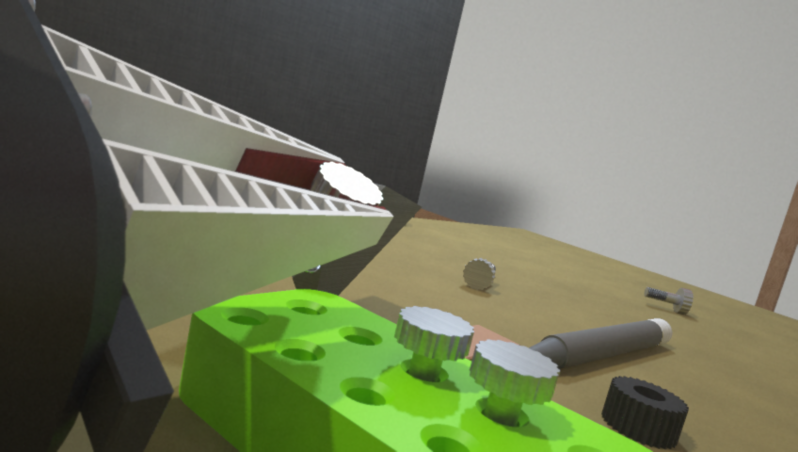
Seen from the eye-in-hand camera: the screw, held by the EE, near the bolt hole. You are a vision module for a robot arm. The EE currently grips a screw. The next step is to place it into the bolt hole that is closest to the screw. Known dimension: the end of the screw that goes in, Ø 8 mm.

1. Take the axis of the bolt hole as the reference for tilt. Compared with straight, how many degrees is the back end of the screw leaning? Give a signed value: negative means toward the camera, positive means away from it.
-18°
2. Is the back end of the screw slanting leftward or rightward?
It slants rightward.
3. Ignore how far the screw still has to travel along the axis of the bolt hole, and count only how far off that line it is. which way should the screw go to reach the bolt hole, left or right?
right
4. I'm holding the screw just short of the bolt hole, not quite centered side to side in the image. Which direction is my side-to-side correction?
Rightward.
